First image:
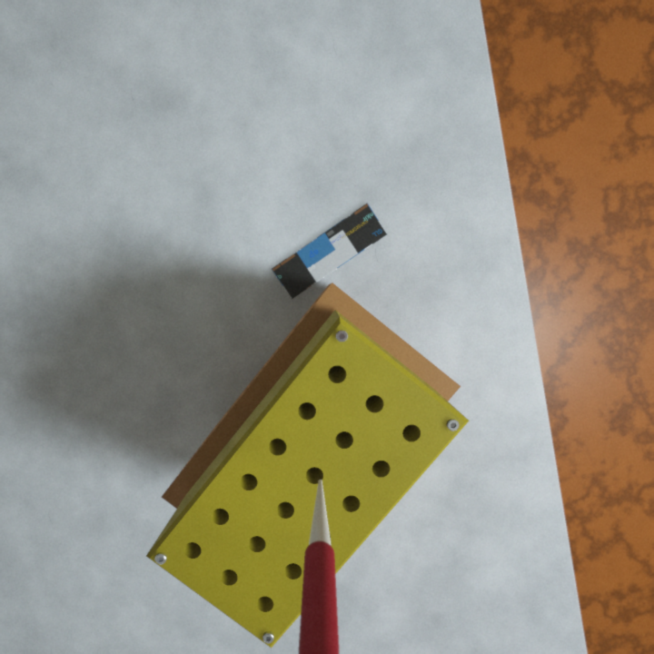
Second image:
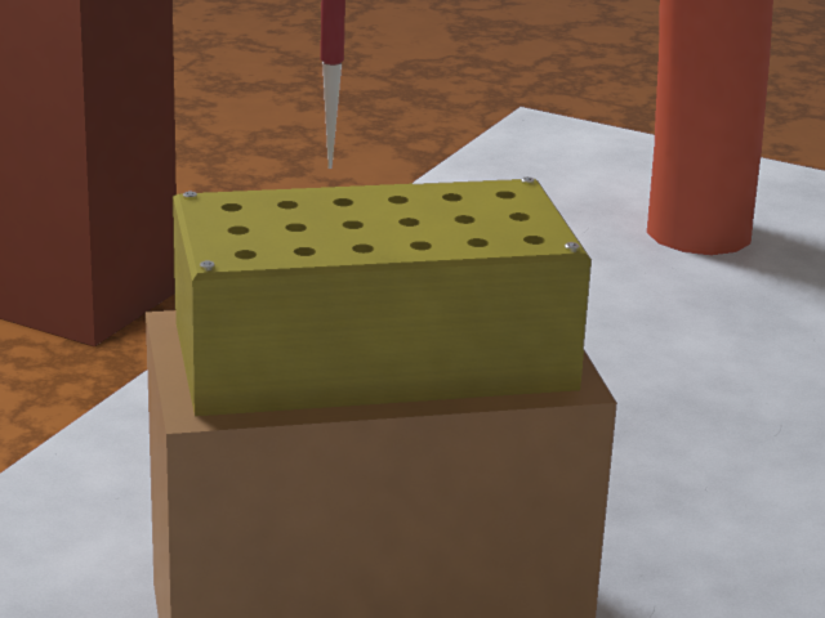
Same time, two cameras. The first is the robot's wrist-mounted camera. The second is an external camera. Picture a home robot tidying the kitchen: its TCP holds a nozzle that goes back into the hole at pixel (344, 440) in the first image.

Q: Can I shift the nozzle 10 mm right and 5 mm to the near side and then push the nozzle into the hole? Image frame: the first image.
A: Yes. It's already straight, so go ahead.
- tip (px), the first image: (320, 481)
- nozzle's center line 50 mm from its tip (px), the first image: (319, 590)
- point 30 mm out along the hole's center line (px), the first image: (349, 475)
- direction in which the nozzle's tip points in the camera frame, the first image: [0.01, -0.10, 0.99]
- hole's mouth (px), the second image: (296, 227)
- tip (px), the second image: (330, 168)
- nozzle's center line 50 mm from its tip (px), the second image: (332, 24)
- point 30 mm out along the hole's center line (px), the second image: (296, 145)
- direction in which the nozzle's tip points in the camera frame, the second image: [-0.04, 0.89, 0.44]
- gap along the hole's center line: 23 mm
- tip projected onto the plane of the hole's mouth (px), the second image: (328, 230)
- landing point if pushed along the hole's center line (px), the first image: (320, 453)
